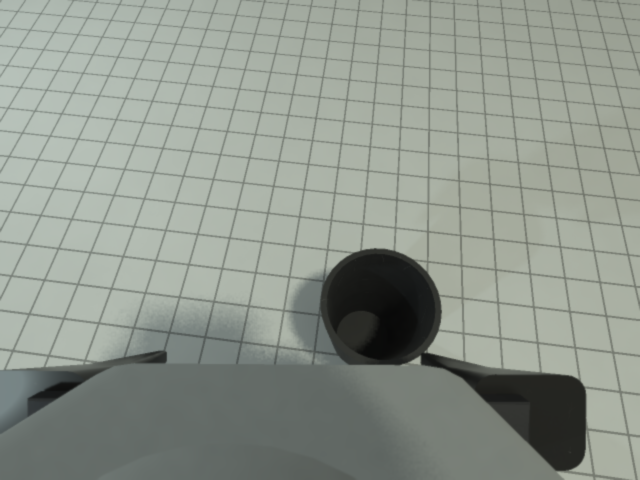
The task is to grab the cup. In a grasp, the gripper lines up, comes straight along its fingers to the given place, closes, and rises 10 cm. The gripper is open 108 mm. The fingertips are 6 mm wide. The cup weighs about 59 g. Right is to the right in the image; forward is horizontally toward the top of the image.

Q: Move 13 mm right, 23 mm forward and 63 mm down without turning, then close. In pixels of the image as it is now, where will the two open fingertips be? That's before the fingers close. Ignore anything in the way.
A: (232, 330) and (411, 331)

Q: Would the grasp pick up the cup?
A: No

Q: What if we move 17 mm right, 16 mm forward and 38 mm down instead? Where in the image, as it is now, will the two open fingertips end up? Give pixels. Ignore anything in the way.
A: (228, 334) and (430, 336)

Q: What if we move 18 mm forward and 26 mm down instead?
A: (191, 326) and (403, 328)
